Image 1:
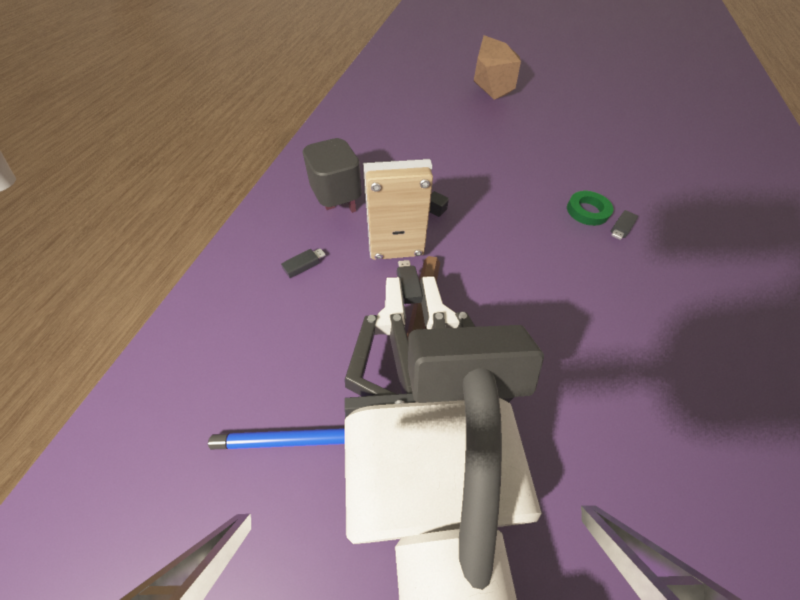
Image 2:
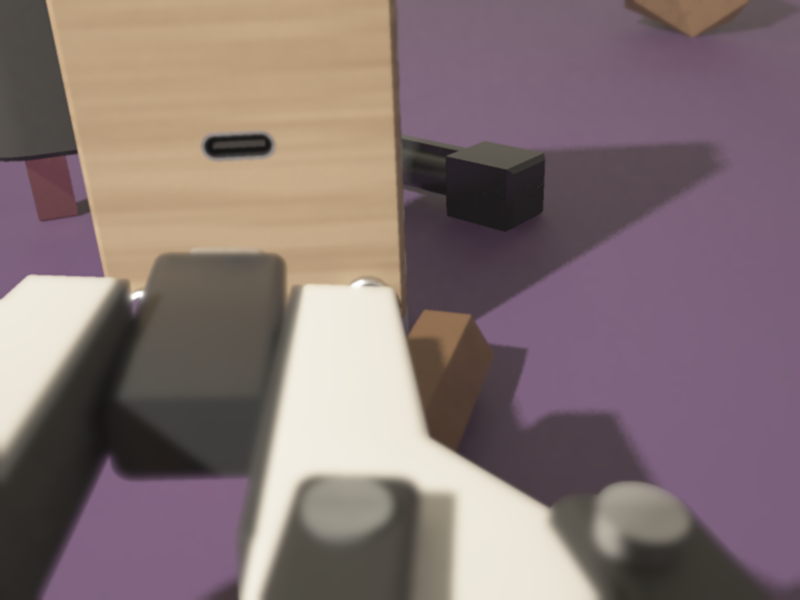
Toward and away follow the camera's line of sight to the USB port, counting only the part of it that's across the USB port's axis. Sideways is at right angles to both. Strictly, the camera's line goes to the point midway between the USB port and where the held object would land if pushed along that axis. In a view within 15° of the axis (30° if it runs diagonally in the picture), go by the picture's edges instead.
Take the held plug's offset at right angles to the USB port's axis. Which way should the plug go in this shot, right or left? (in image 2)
It should go left.

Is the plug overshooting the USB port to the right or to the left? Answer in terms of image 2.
right

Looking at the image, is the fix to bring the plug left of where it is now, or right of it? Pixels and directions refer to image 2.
The fix is to bring it left.

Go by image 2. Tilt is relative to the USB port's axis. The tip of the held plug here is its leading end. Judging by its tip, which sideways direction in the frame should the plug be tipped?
Right

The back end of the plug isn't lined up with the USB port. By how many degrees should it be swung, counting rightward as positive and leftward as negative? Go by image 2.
-3°

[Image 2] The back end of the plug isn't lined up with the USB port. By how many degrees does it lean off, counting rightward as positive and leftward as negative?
+3°

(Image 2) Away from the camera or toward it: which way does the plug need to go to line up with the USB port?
toward

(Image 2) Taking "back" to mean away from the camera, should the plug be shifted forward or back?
forward

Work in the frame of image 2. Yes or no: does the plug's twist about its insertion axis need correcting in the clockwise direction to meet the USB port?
No

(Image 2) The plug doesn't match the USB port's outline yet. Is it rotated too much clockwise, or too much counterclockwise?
It's rotated too much clockwise.
